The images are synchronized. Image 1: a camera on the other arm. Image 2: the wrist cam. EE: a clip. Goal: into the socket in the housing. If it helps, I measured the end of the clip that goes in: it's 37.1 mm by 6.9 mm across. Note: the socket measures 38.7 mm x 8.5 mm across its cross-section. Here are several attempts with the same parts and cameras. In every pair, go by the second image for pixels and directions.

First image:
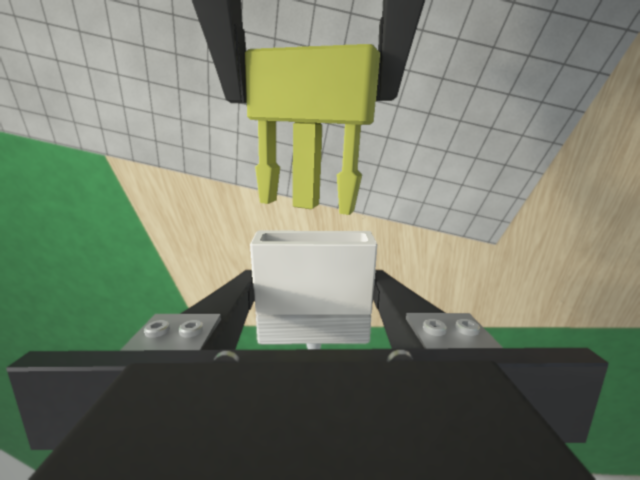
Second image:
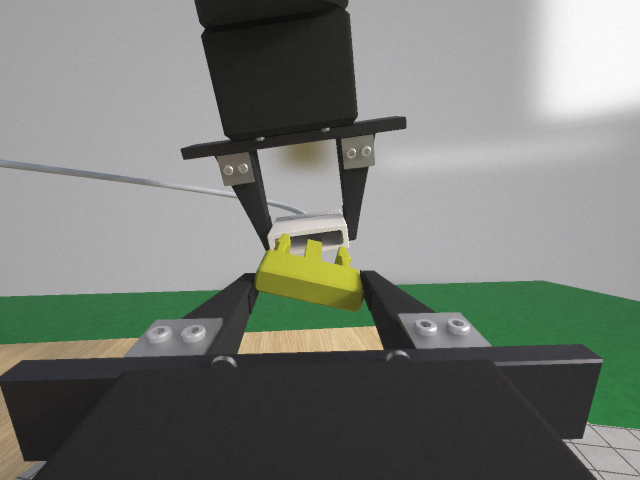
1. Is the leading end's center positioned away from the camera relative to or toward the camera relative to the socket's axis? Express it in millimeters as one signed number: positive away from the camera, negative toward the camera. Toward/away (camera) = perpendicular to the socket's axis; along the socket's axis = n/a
-1.2
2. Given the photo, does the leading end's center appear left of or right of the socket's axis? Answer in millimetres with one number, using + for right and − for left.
+2.7
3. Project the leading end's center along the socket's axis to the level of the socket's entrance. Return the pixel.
(313, 239)
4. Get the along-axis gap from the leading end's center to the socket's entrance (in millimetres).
11.8 mm

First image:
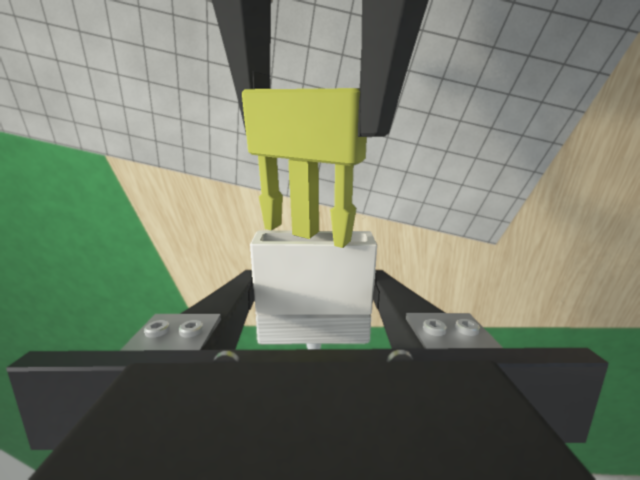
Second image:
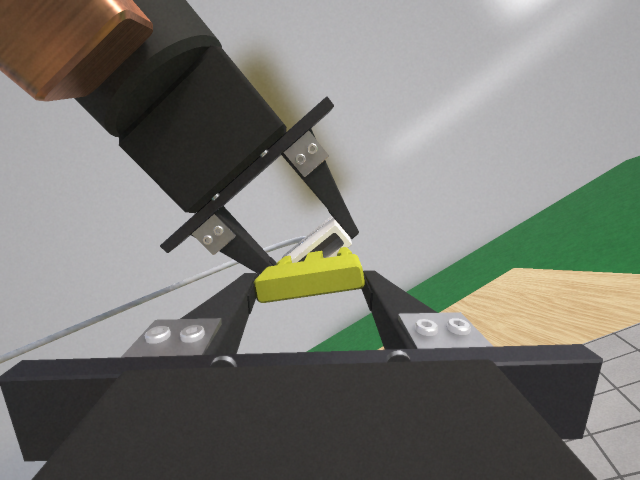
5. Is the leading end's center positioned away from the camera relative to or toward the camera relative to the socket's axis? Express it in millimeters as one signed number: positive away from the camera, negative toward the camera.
-2.1
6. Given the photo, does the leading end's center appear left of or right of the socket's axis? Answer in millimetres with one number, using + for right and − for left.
+2.2
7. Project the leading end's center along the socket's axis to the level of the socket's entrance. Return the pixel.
(316, 257)
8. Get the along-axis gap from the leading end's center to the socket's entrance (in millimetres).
1.0 mm
